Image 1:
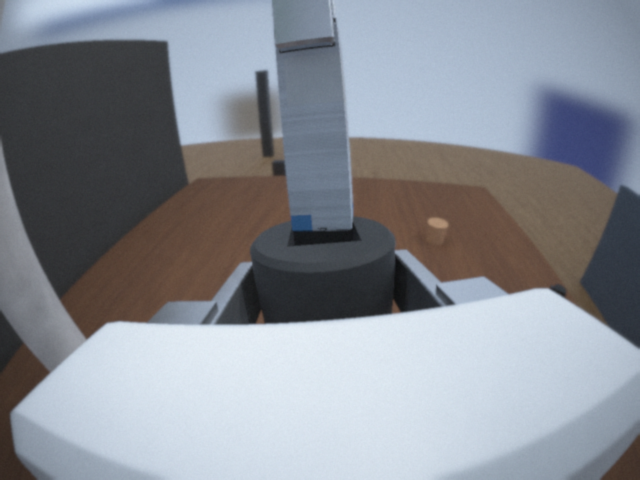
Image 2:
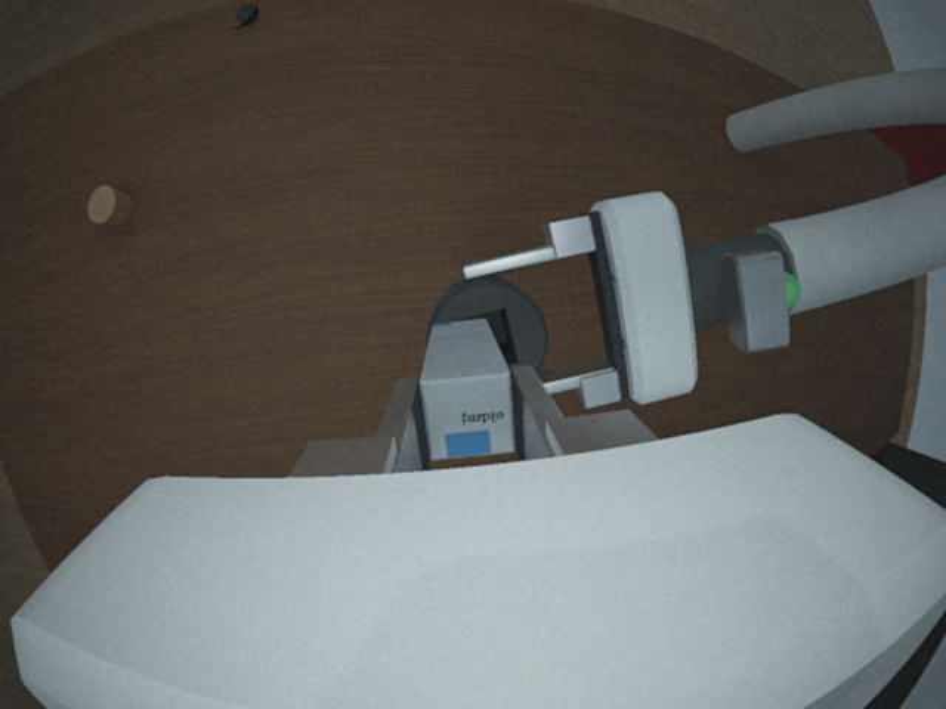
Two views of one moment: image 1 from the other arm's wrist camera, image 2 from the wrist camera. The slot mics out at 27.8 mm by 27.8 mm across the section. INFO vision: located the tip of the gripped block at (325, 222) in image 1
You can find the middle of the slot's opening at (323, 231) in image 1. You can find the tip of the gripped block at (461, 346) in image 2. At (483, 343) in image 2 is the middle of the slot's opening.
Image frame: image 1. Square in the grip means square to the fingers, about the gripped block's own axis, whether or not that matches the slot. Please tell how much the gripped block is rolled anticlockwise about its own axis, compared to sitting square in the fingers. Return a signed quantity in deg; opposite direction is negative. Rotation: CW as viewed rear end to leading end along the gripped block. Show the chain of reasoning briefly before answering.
Across its leading end, its midline runs from (300, 223) to (350, 221)
Square in the fingers, that would run from (300, 223) to (350, 221)
So it's rolled about 0°
Answer: 0
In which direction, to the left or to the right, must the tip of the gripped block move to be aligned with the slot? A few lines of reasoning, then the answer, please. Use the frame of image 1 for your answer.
Leading end at (325, 222), slot at (323, 231)
Gap along the axis ≈ 0.7 mm
Pushed straight in, it lands at (325, 224)
Its miss has a component of 2.7 px to the right
Scale that way ≈ 2.31 px/mm
Offset = 2.7 / 2.31 = 1.2 mm
Answer: Left
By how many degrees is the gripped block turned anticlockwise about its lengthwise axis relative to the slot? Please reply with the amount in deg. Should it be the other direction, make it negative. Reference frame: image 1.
-9
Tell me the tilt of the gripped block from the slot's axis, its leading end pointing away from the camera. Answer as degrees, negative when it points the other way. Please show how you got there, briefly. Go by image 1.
If it were straight, the gripped block would be seen about 73° from end-on
It's seen about 73° from end-on
Its rear end leans 73 - 73 = 0°
Answer: 0
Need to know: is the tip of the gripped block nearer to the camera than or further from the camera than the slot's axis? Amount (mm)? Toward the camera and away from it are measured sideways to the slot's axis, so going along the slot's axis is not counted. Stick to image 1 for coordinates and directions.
10.5 mm further
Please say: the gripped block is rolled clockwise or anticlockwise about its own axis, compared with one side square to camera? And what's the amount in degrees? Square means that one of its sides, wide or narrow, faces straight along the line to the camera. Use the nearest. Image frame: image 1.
8 degrees clockwise
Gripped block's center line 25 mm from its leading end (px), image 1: (321, 167)
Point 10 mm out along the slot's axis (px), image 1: (321, 208)
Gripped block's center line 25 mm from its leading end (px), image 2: (463, 360)
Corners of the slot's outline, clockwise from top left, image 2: (447, 322), (505, 307), (518, 362), (462, 377)
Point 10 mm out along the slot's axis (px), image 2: (485, 348)
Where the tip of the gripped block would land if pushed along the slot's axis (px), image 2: (461, 346)
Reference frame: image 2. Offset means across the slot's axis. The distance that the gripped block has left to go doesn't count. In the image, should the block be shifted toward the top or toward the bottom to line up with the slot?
Toward the top
